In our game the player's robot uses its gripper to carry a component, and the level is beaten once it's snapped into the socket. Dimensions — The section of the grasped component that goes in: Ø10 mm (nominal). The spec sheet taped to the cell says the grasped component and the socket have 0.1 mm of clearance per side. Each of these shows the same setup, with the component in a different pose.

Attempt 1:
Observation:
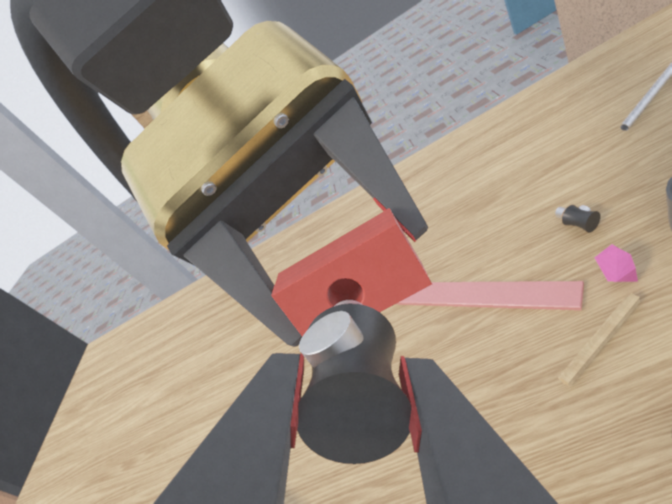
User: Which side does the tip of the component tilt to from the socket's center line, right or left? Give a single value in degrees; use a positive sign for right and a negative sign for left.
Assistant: 1

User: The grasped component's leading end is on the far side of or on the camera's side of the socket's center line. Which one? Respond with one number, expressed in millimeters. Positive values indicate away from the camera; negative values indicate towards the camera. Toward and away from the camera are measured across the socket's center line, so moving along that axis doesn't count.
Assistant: -4.4
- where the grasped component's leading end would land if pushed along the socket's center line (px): (347,281)

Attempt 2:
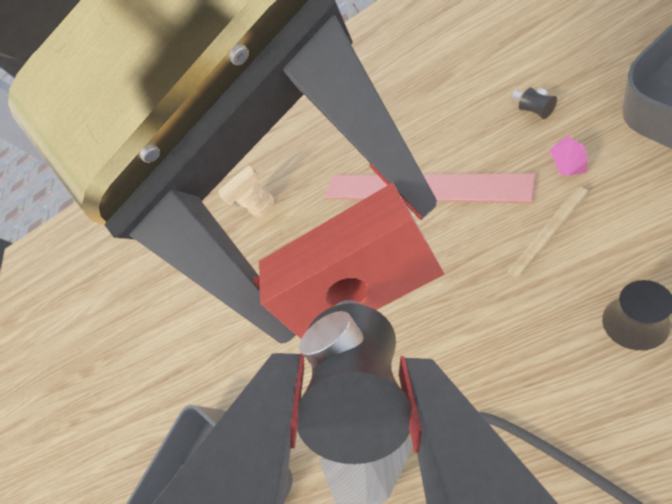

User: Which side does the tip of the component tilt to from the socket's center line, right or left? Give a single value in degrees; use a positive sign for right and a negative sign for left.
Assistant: 6

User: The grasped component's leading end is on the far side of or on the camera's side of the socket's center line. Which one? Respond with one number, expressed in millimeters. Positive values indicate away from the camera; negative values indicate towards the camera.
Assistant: 1.4
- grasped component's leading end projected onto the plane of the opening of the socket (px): (344,299)

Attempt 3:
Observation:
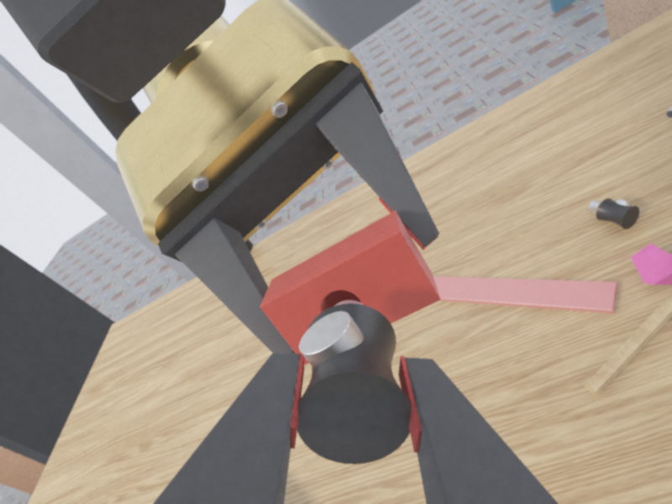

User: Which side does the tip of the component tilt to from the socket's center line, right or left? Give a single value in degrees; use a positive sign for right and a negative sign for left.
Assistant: -3

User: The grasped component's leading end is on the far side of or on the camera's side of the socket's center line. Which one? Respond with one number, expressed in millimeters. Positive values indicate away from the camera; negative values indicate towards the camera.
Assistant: -2.0
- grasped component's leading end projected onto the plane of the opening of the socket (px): (350,302)

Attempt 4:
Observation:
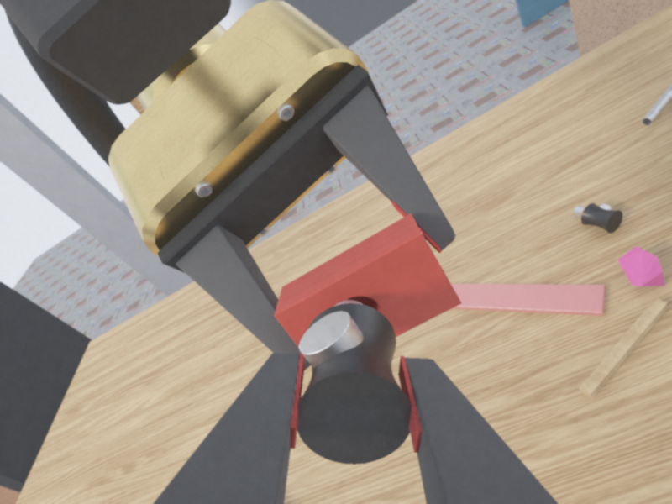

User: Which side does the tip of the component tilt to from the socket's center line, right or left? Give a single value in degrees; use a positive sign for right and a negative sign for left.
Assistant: 0

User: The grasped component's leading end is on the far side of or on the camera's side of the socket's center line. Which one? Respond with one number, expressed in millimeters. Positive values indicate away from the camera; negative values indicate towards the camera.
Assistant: -1.5
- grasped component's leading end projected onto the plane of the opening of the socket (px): (349,310)
